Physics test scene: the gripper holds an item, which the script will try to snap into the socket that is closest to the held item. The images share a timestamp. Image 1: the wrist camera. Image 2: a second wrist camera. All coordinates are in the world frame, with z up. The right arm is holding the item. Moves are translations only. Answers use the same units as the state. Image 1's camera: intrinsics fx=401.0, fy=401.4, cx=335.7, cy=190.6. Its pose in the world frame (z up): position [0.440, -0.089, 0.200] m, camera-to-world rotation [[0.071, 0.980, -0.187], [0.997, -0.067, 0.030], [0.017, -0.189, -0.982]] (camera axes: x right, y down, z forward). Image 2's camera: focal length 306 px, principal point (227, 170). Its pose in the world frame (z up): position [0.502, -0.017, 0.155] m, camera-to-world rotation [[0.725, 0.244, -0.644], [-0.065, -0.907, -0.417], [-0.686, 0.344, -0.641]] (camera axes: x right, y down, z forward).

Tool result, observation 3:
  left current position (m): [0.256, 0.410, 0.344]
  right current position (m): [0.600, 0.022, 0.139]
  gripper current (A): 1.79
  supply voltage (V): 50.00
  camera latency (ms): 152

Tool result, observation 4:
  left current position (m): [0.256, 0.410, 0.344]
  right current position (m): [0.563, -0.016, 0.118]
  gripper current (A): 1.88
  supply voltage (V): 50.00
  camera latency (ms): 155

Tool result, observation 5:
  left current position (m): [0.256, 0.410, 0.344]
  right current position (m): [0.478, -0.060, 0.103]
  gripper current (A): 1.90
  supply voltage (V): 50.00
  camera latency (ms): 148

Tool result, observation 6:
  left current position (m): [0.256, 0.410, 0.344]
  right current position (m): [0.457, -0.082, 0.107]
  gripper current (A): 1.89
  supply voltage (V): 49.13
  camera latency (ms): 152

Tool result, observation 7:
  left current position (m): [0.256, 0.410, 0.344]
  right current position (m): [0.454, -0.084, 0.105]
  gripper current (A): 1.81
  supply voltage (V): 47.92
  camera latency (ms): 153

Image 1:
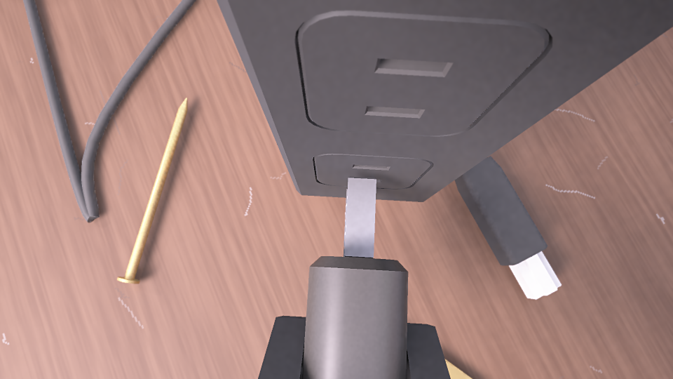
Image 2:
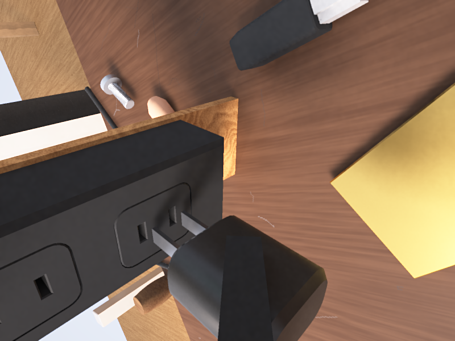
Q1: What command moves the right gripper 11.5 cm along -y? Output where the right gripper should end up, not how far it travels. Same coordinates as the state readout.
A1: [0.454, -0.199, 0.105]

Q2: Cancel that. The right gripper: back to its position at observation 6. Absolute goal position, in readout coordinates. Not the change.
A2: [0.457, -0.082, 0.107]
